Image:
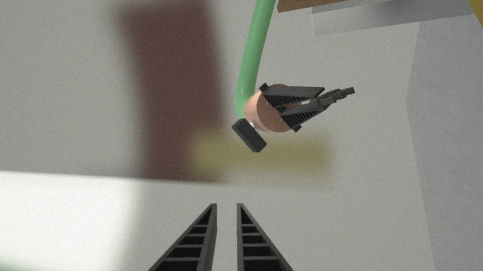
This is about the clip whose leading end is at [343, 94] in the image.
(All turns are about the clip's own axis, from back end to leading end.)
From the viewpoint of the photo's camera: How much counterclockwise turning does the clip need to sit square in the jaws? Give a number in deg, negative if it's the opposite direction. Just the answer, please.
17

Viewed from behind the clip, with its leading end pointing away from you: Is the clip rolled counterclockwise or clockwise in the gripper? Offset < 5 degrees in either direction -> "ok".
Counterclockwise

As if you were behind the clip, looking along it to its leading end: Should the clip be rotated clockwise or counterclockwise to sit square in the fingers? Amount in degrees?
Clockwise, 17 degrees
